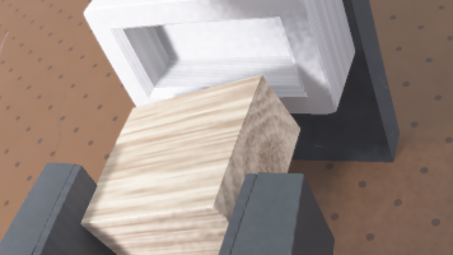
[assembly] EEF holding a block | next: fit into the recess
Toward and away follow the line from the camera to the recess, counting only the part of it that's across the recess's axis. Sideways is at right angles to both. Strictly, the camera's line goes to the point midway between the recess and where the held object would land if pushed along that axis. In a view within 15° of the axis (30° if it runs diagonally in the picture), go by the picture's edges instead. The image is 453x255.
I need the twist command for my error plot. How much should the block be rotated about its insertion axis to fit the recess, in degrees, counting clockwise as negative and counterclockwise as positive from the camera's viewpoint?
-13°

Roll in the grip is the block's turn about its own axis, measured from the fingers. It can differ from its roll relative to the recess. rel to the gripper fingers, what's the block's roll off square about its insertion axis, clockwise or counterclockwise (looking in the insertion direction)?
counterclockwise

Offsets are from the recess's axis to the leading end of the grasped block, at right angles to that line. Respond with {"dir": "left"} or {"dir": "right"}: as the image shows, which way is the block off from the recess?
{"dir": "right"}

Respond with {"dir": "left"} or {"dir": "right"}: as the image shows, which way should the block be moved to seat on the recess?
{"dir": "left"}

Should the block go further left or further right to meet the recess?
left

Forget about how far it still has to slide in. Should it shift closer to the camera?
Yes
